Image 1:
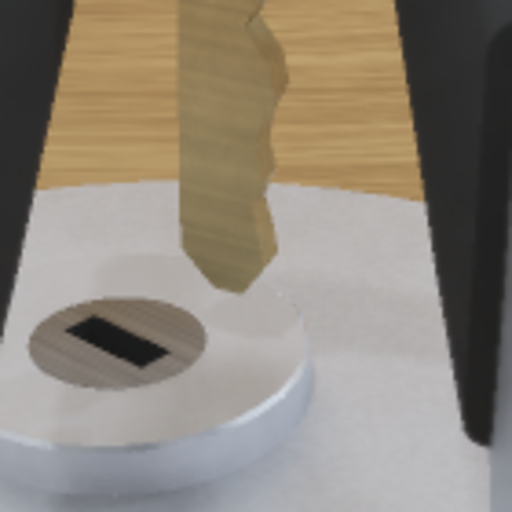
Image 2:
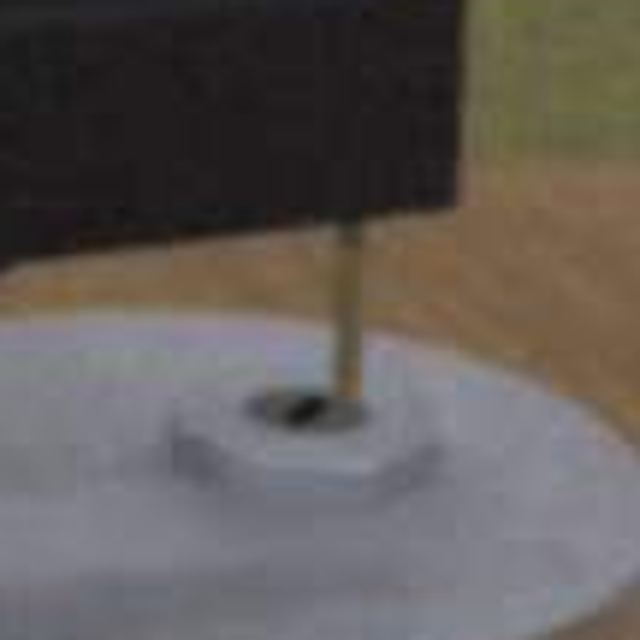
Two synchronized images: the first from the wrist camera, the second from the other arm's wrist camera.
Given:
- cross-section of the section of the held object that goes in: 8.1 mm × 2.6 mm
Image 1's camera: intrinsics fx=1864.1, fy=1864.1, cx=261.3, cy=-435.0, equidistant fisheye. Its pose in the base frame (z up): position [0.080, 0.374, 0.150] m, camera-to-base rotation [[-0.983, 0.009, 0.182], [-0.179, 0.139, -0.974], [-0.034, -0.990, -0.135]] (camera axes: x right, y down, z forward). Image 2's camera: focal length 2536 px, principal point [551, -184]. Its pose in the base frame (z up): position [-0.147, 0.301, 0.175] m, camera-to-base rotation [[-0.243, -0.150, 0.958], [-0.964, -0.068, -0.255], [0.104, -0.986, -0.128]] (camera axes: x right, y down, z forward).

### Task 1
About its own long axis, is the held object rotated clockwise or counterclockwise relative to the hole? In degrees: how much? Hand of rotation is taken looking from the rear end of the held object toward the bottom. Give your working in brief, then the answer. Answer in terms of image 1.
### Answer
Across its bottom, its midline runs from [221, 279] to [249, 286]
Matched to the hole, that would run from [223, 277] to [246, 288]
So it's rolled about 17° counterclockwise
So: counterclockwise, 17°
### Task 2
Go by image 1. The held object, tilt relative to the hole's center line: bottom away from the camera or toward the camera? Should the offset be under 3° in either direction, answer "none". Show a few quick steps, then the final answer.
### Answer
If it were straight, the held object would be seen about 60° from end-on
It's seen about 56° from end-on
Its rear end leans 60 - 56 = 4° toward the camera, so its bottom points away from the camera
So: away
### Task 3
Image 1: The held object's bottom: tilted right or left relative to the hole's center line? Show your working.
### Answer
Bottom at [235, 283]
20 mm back along its center line: [234, 58]
If it were straight, that would be at [224, 49]
The difference has a component of 8.6 px right
At about 13.62 px/mm, that's 8.6 / 13.62 = 0.6 mm
Its rear end leans asin(0.6 / 20) = 2° that way, so its bottom points left
So: left
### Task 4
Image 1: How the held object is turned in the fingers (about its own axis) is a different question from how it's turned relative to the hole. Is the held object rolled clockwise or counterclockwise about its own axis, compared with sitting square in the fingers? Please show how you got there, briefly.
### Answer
Across its bottom, its midline runs from [221, 279] to [249, 286]
Square in the fingers, that would run from [219, 282] to [250, 283]
So it's rolled about 25° clockwise
So: clockwise
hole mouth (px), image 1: [117, 341]
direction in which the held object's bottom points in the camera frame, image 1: [0.00, 0.98, 0.21]
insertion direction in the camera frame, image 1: [0.03, 0.99, 0.13]
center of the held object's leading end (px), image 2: [346, 399]
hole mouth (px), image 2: [307, 411]
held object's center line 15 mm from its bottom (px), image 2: [350, 266]
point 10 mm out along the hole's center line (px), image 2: [315, 323]
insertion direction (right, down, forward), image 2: [-0.10, 0.99, 0.13]
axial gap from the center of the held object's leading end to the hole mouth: 4.9 mm
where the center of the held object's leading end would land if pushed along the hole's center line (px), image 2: [341, 443]
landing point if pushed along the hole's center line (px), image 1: [237, 335]
